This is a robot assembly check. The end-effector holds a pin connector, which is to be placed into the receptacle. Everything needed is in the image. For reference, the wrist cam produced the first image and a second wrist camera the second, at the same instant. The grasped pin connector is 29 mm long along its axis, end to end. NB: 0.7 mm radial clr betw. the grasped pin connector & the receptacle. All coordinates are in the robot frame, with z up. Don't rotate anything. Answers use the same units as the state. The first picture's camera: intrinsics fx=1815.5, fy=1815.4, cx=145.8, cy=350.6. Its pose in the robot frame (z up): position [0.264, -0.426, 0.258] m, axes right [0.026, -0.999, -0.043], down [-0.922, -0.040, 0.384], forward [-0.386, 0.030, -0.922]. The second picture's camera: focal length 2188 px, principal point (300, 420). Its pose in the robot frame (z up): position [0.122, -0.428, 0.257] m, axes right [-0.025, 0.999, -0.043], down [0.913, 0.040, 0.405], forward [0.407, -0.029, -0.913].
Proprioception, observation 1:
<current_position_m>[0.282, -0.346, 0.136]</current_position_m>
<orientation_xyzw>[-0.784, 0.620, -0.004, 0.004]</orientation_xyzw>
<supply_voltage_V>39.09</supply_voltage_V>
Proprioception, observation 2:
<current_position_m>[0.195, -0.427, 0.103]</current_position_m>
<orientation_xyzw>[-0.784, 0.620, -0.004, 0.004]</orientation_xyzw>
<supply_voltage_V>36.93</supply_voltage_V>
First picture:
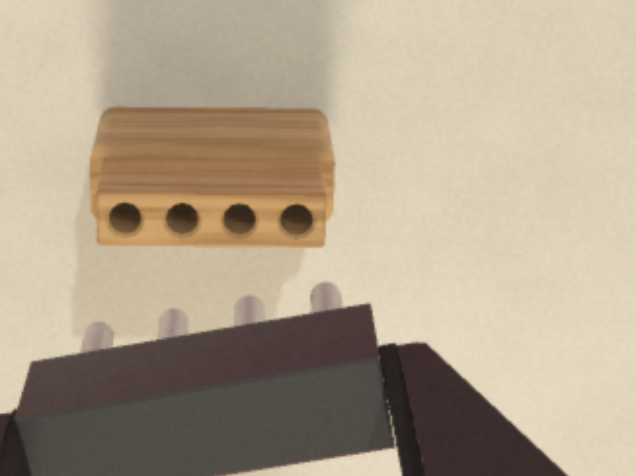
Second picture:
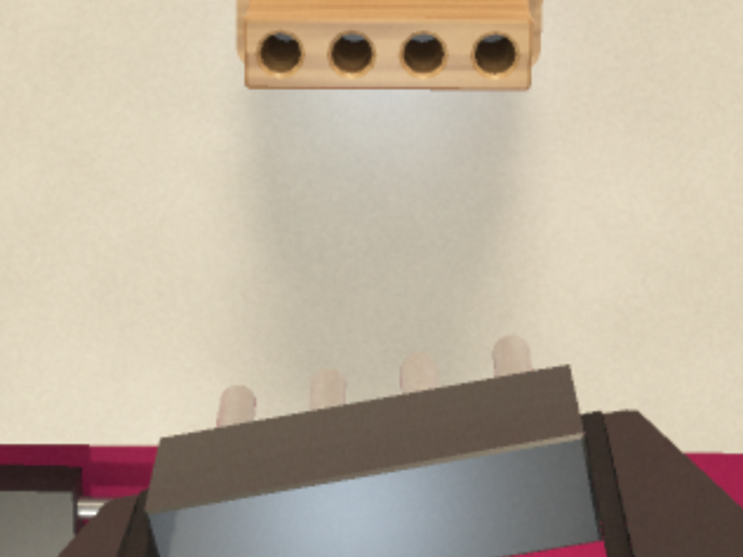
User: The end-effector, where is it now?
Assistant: [0.195, -0.427, 0.103]
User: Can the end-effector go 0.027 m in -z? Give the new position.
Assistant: [0.195, -0.427, 0.076]
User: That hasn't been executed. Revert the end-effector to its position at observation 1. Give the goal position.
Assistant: [0.282, -0.346, 0.136]
